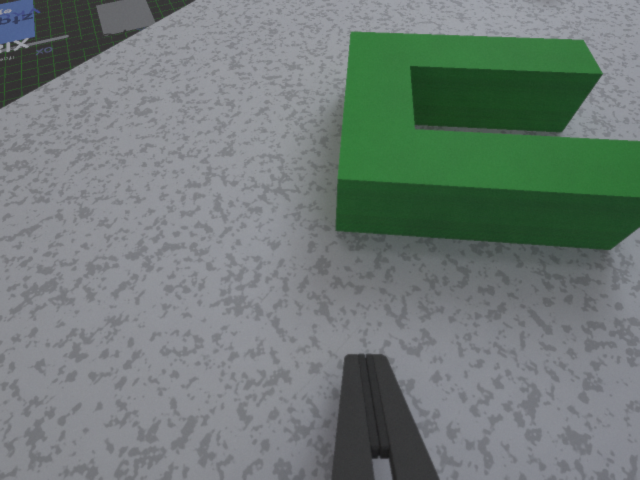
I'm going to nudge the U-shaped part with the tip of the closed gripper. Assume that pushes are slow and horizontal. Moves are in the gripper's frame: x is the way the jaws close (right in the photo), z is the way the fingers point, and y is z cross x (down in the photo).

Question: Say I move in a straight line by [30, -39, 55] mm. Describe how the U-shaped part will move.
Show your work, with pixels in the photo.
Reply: The push goes from [364, 358] to [426, 192].
In the photo, it goes mostly up.
The center of mass is at [451, 128]. Projected to the push's height, it's at [445, 145].
The push's line passes through the center of mass.
Pushing up, through the center of mass, slides it with almost no turn.
Answer: It slides along with almost no turn.
